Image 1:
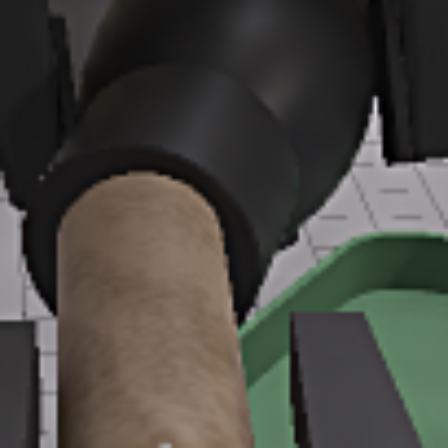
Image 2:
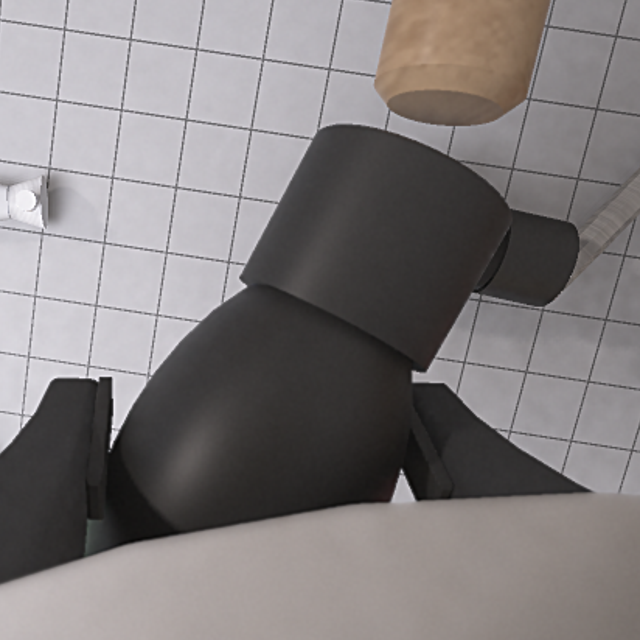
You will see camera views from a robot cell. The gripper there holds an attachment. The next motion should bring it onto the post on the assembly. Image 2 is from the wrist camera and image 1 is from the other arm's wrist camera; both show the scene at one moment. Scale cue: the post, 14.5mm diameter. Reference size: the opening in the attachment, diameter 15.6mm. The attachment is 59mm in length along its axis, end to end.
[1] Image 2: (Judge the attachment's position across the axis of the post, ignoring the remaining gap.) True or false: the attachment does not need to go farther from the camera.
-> True
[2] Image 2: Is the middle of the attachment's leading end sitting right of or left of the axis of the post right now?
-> Left
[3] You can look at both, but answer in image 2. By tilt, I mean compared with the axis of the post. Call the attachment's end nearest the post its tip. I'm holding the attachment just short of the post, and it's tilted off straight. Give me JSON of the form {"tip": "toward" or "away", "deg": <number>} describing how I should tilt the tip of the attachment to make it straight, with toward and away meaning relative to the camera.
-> {"tip": "toward", "deg": 6}
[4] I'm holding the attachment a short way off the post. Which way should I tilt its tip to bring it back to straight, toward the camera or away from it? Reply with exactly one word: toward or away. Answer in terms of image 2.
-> toward
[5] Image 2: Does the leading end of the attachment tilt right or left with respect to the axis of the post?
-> Right
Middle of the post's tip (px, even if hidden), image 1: [138, 239]
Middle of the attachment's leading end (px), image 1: [138, 258]
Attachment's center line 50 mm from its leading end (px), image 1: [253, 43]
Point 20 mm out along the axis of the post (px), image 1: [130, 142]
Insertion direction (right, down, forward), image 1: [0.04, 0.55, -0.83]
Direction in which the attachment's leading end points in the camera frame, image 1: [-0.26, 0.55, -0.79]
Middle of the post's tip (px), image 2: [443, 109]
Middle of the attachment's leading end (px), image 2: [409, 180]
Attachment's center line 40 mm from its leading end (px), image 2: [234, 496]
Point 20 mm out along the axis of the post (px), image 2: [397, 306]
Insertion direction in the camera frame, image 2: [0.18, -0.97, -0.14]
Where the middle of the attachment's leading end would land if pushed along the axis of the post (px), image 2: [422, 121]
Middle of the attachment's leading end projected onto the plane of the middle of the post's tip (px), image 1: [141, 291]
